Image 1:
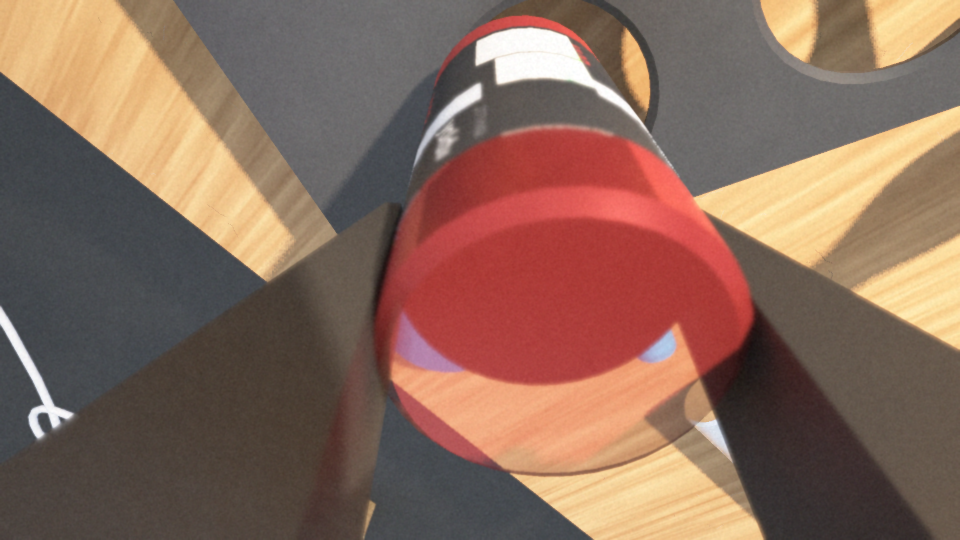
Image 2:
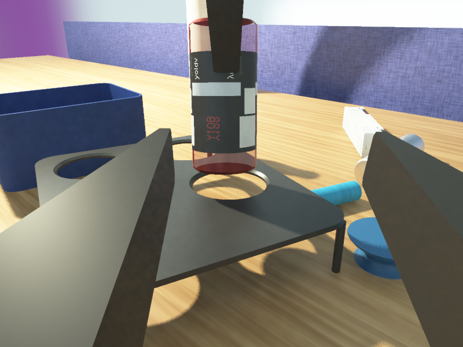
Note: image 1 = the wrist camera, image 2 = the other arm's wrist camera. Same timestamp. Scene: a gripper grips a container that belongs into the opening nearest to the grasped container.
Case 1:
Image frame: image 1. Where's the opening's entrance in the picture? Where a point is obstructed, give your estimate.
(549, 104)

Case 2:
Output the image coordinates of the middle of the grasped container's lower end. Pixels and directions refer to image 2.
(224, 168)

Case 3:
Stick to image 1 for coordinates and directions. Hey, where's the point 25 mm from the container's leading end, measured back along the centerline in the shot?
(525, 146)

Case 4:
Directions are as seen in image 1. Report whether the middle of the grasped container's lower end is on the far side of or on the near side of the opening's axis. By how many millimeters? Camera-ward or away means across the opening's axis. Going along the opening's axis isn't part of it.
1.4 mm to the near side

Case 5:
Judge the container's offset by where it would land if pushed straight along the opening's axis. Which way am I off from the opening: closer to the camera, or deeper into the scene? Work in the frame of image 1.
Closer to the camera.

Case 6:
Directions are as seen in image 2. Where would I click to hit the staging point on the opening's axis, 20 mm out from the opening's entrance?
(229, 153)

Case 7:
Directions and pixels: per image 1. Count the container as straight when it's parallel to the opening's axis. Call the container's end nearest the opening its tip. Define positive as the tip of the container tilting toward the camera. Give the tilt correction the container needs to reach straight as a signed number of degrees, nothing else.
2.3

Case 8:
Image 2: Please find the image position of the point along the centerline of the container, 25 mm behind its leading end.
(224, 129)

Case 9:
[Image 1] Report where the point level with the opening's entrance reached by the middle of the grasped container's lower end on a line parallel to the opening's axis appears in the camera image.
(524, 91)

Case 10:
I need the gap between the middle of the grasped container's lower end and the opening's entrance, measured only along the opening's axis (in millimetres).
12.4

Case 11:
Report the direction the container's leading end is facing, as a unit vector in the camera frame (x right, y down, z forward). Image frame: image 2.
[0.01, 0.97, 0.23]

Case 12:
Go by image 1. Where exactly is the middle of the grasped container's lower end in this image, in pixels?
(518, 107)

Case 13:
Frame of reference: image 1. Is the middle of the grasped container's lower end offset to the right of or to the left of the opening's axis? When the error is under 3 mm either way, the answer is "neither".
Left

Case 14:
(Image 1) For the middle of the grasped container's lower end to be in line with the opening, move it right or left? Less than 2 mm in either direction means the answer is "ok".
Right

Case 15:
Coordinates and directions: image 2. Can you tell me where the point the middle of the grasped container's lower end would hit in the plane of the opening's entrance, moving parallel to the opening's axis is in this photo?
(224, 185)

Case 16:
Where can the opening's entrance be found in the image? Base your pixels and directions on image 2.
(229, 181)

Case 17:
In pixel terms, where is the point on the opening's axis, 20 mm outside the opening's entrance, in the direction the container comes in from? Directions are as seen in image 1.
(543, 132)

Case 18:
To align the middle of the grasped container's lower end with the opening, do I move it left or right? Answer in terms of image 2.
Right

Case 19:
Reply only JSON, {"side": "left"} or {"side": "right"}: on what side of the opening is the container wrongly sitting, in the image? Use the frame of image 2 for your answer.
{"side": "left"}

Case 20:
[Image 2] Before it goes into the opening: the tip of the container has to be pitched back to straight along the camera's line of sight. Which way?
Away from the lens

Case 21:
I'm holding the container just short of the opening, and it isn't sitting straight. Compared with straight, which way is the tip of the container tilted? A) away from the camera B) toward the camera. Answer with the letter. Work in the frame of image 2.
B
